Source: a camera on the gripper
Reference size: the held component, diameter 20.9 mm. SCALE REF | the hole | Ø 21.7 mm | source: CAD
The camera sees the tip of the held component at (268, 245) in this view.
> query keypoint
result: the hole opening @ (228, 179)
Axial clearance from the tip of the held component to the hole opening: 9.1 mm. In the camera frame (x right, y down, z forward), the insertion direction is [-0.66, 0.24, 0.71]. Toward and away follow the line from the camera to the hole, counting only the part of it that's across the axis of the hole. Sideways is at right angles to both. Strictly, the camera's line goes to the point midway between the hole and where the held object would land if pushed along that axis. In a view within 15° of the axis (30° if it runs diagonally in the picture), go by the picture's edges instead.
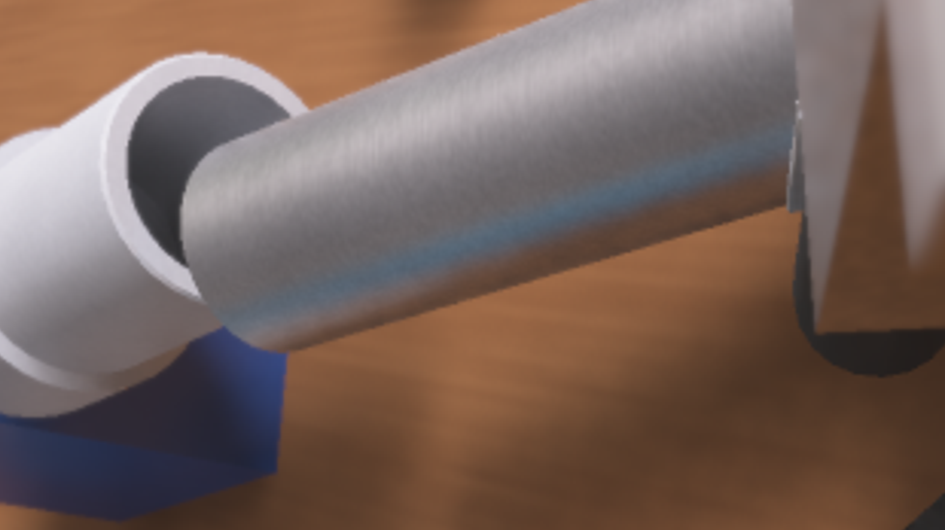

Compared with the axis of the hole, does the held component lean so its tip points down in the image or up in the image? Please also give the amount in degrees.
5° up

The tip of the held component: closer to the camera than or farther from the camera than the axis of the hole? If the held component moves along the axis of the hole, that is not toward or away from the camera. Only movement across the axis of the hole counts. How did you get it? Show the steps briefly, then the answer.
Tip at (268, 245), hole at (228, 179)
Gap along the axis ≈ 9.1 mm
Pushed straight in, it lands at (221, 268)
Its miss has a component of 48.8 px closer to the camera
Scale that way ≈ 8.69 px/mm
Offset = 48.8 / 8.69 = 5.6 mm
=> Closer

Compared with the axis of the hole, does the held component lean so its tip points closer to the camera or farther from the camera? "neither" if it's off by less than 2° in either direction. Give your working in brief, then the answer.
If it were straight, the held component would be seen about 33° from end-on
It's seen about 45° from end-on
Its rear end leans 45 - 33 = 12° farther from the camera, so its tip points closer to the camera
=> Closer
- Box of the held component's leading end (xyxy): [181, 140, 347, 352]
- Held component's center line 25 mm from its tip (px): (463, 178)
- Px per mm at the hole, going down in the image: 10.1
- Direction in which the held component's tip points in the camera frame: [-0.81, 0.23, 0.54]
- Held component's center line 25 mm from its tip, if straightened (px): (413, 174)
